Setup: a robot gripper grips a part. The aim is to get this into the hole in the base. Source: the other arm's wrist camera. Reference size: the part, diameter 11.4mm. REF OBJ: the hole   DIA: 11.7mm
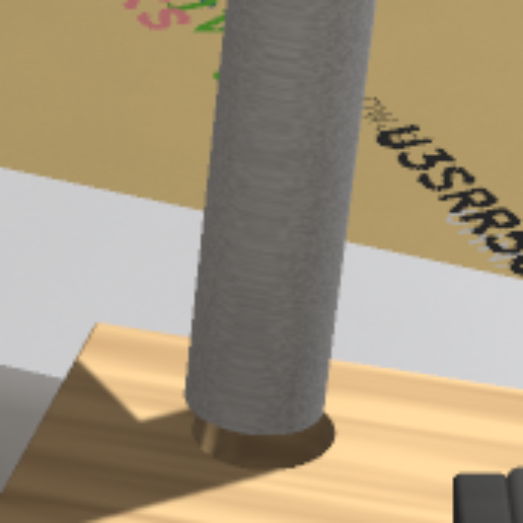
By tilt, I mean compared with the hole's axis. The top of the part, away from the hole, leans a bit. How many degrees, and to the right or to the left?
4° to the right
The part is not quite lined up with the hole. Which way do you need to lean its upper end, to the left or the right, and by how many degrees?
To the left, 4°
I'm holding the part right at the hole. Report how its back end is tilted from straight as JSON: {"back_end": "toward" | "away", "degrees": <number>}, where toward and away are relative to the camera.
{"back_end": "away", "degrees": 5}
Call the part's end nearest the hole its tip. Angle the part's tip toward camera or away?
away
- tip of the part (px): x=254, y=401
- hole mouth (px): x=263, y=430
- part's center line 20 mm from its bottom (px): x=280, y=177
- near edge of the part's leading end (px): x=253, y=434
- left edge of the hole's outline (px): x=192, y=427
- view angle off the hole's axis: 57 degrees
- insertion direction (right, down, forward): [-0.03, 0.85, 0.53]
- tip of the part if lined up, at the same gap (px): x=265, y=398
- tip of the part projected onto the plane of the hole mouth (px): x=253, y=433
